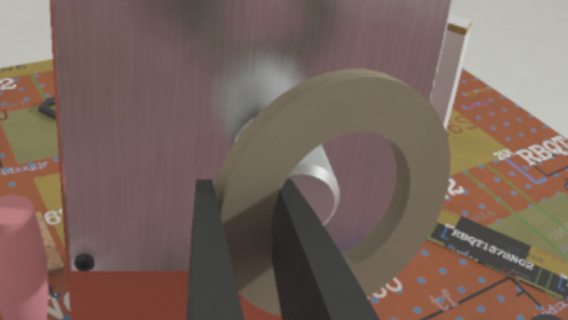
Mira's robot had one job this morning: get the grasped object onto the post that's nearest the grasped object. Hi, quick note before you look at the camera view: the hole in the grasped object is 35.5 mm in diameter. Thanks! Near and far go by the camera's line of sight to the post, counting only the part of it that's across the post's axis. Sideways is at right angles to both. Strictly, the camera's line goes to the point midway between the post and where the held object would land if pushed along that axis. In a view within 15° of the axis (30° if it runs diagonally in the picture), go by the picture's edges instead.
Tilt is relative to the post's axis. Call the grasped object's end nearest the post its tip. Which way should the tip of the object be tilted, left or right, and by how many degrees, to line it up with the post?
Right, 17 degrees
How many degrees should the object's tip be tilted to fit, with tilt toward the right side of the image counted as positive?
17°
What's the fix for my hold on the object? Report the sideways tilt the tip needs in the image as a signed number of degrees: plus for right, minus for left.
17°
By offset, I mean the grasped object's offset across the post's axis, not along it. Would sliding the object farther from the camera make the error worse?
No
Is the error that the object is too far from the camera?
No
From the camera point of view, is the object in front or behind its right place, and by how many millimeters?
In front, 18.2 mm
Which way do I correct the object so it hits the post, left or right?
left
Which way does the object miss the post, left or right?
right
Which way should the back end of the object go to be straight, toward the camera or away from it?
Away from the camera, by 3°.
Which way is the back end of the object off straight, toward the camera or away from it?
Toward the camera, by 3°.
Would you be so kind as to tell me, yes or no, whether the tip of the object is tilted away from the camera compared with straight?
Yes
